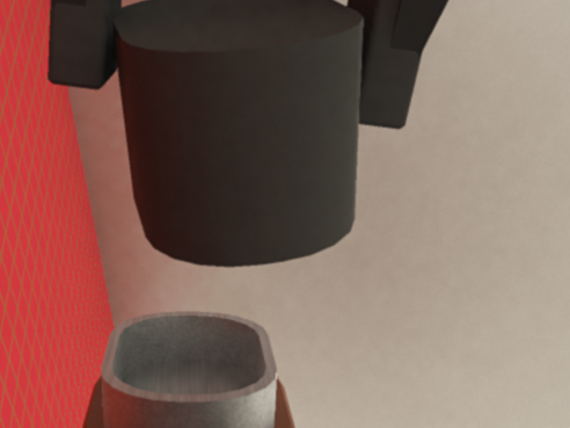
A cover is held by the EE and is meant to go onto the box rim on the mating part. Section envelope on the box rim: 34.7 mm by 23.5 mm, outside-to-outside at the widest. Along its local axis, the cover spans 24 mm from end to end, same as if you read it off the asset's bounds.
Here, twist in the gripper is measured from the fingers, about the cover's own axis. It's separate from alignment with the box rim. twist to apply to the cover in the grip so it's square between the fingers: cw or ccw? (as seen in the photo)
cw
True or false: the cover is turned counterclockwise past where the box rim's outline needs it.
True
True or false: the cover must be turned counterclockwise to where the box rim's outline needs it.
False
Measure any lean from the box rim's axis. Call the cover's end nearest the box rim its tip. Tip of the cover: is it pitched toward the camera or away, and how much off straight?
Away, 11°
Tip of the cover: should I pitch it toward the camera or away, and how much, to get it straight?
Toward, 11°
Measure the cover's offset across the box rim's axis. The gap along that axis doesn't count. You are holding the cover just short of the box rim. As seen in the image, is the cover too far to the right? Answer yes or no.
Yes
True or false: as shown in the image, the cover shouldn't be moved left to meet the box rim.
False
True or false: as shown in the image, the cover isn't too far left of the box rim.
True
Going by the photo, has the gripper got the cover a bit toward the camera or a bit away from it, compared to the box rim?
A bit away from the camera, 5.0 mm.
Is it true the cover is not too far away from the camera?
No
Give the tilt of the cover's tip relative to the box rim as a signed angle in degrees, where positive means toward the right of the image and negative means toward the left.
+5°
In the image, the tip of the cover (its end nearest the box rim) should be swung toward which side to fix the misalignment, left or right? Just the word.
left
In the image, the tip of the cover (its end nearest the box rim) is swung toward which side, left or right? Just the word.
right
